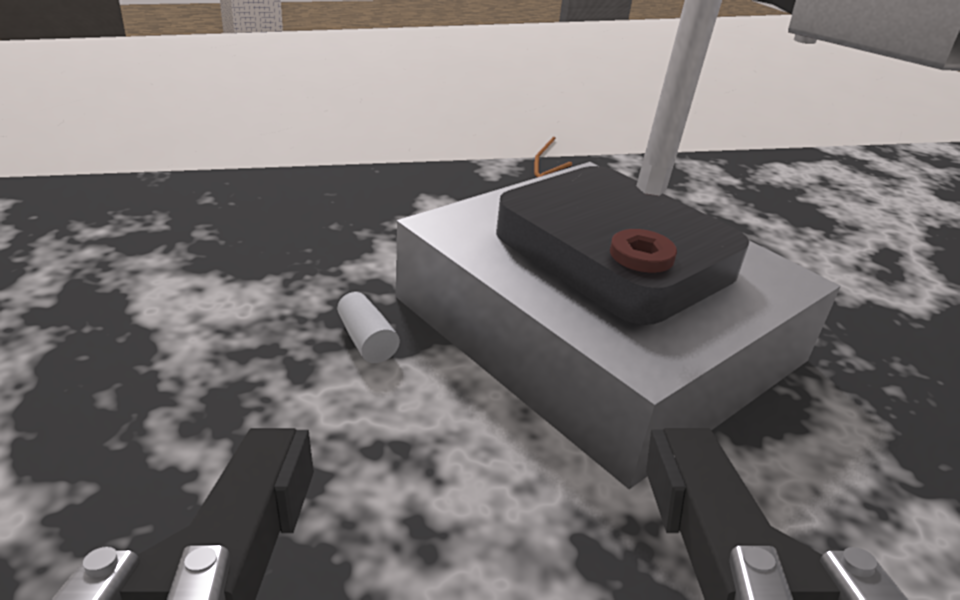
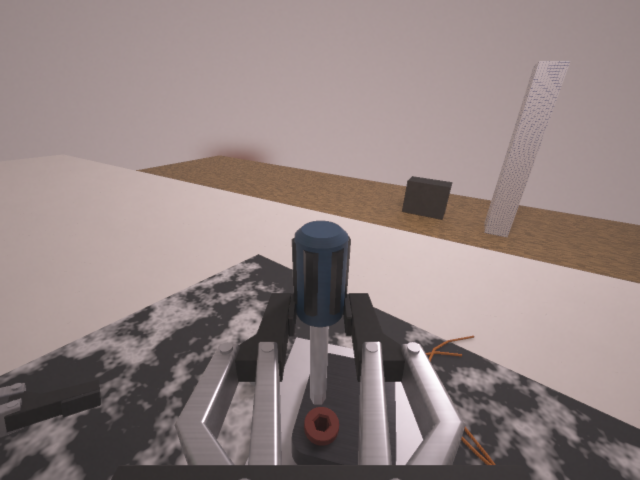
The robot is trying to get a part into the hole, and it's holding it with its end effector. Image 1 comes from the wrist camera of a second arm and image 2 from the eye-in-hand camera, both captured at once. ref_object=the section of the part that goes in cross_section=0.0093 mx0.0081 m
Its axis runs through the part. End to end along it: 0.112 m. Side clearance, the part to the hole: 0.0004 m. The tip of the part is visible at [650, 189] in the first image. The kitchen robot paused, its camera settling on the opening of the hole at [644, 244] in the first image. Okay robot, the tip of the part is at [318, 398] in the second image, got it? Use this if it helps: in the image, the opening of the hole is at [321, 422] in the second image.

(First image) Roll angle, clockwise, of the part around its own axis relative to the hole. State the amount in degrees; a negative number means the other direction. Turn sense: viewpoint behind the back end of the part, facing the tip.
-12
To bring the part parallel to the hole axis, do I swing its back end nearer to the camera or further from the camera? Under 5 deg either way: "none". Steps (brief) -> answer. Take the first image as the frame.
Tip at [650, 189]
50 mm back along its center line: [695, 28]
If it were straight, that would be at [690, 24]
The difference has a component of 2.0 px nearer to the camera
At about 0.81 px/mm, that's 2.0 / 0.81 = 2.5 mm
Its back end leans asin(2.5 / 50) = 3° that way, so its tip points further from the camera
=> none
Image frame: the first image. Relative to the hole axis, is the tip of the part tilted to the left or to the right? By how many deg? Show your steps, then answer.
Tip at [650, 189]
50 mm back along its center line: [695, 28]
If it were straight, that would be at [690, 24]
The difference has a component of 5.6 px to the right
At about 3.74 px/mm, that's 5.6 / 3.74 = 1.5 mm
Its back end leans asin(1.5 / 50) = 2° that way, so its tip points to the left
=> left, 2 deg
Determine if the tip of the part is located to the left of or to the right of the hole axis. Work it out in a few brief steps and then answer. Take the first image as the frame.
Tip at [650, 189], hole at [644, 244]
Gap along the axis ≈ 20.8 mm
Pushed straight in, it lands at [637, 246]
Its miss has a component of 6.7 px to the left
Scale that way ≈ 3.07 px/mm
Offset = 6.7 / 3.07 = 2.2 mm
=> left
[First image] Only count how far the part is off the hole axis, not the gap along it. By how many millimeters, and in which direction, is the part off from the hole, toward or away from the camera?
2.8 mm toward the camera
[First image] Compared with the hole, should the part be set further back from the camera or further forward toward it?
Further back
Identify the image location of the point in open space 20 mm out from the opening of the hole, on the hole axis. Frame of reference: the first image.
[658, 189]
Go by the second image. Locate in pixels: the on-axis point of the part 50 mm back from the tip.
[319, 337]
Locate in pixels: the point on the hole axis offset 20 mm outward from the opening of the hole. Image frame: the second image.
[323, 401]
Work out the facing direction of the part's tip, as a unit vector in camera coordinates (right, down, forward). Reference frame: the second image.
[-0.02, 0.88, 0.47]
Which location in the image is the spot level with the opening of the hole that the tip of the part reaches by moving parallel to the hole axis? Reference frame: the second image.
[316, 421]
